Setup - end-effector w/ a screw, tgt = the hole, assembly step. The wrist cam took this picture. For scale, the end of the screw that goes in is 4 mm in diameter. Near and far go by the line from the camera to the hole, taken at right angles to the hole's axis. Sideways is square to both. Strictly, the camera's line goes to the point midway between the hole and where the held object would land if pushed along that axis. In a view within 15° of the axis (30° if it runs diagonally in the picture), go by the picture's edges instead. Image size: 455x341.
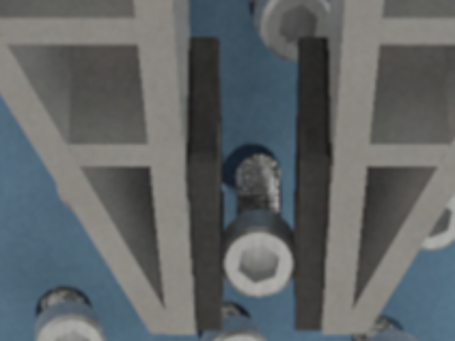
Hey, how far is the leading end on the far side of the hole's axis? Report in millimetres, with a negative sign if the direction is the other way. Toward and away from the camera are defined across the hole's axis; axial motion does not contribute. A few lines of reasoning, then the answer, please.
Leading end at (258, 174), hole at (250, 171)
Gap along the axis ≈ 2.2 mm
Pushed straight in, it lands at (254, 167)
Its miss has a component of 2.2 px closer to the camera
Scale that way ≈ 10.43 px/mm
Offset = 2.2 / 10.43 = 0.2 mm
So: -0.2

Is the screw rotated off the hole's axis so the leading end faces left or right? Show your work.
Leading end at (258, 174)
10 mm back along its center line: (258, 219)
If it were straight, that would be at (279, 211)
The difference has a component of 22.3 px left
At about 11.8 px/mm, that's 22.3 / 11.8 = 1.9 mm
Its tail end leans asin(1.9 / 10) = 11° that way, so its leading end points right
So: Right
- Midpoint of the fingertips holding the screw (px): (258, 275)
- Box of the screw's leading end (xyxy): [236, 153, 280, 195]
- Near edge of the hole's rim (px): (236, 147)
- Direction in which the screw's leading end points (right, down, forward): [0.00, -0.54, 0.84]
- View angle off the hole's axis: 21 degrees
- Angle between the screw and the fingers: 59 degrees
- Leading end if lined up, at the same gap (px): (255, 179)
